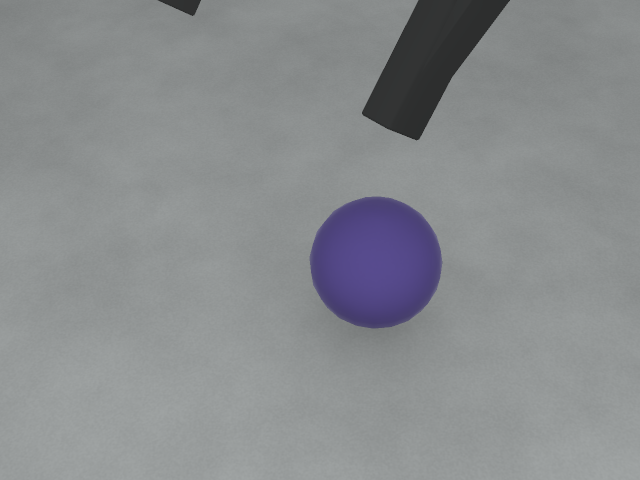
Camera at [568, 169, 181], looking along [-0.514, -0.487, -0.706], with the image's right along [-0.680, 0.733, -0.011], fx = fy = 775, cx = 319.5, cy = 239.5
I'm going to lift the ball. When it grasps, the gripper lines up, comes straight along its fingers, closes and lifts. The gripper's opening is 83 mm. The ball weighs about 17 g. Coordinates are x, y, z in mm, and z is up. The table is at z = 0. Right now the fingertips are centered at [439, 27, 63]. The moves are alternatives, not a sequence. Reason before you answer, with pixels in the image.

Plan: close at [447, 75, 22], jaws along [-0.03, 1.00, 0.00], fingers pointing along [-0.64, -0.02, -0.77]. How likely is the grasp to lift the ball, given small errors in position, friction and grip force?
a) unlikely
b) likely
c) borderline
Open fingertips: [268, 194] and [500, 333]
Their height above the table: 22 mm
Way in: clear.
The fingers overlap it by 15 mm from their tips.
Width at the pads: 35 mm
Once gripped, the pads press on it about 15° from head-on.
Weight: about 17 g
Center of mass: [375, 262]
The pads can hold that.
Answer: b

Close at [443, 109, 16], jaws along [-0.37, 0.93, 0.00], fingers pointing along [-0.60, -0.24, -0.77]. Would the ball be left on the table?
Open fingertips: [334, 286] and [636, 371]
Their height above the table: 16 mm
Way in: a finger hits the ball at [329, 256].
Answer: Yes.

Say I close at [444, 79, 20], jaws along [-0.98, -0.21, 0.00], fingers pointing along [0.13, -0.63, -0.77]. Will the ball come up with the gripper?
Open fingertips: [317, 367] and [451, 182]
Their height above the table: 20 mm
Way in: clear.
The fingers overlap it by 15 mm from their tips.
Width at the pads: 36 mm
Once gripped, the pads press on it about 15° from head-on.
Weight: about 17 g
Center of mass: [375, 262]
The pads can hold that.
Answer: Yes

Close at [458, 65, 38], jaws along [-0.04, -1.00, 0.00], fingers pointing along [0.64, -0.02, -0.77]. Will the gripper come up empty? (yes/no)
Open fingertips: [222, 152] and [444, 302]
Their height above the table: 38 mm
Way in: clear.
The fingers overlap it by 5 mm from their tips.
They meet a corner or a slope.
That's too steep for friction to hold.
Answer: yes

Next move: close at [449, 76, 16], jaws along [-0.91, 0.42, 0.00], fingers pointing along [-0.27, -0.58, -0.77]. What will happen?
Open fingertips: [233, 320] and [495, 237]
Their height above the table: 16 mm
Way in: clear.
The fingers overlap it by 20 mm from their tips.
Width at the pads: 37 mm
Once gripped, the pads press on it head-on.
Weight: about 17 g
Center of mass: [375, 262]
The pads can hold that.
Answer: It's held firmly, and lifts cleanly.

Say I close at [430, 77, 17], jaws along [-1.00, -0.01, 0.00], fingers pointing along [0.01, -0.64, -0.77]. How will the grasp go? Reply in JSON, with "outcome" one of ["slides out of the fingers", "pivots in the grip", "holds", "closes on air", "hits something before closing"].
Open fingertips: [322, 324] and [492, 175]
Their height above the table: 17 mm
Way in: clear.
The fingers overlap it by 19 mm from their tips.
Width at the pads: 37 mm
Once gripped, the pads press on it head-on.
Weight: about 17 g
Center of mass: [375, 262]
The pads can hold that.
Answer: {"outcome": "holds"}

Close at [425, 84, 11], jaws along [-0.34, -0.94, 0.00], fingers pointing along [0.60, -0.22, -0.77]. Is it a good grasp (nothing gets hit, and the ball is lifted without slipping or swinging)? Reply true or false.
Open fingertips: [371, 180] and [525, 358]
Their height above the table: 11 mm
Way in: clear.
The fingers overlap it by 4 mm from their tips.
They meet a corner or a slope.
That's too steep for friction to hold.
Answer: false

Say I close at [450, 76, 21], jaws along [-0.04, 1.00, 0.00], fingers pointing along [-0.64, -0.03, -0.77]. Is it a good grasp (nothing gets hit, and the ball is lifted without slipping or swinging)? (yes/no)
Open fingertips: [261, 204] and [495, 342]
Their height above the table: 21 mm
Way in: clear.
The fingers overlap it by 15 mm from their tips.
Width at the pads: 35 mm
Once gripped, the pads press on it about 15° from head-on.
Weight: about 17 g
Center of mass: [375, 262]
The pads can hold that.
Answer: yes
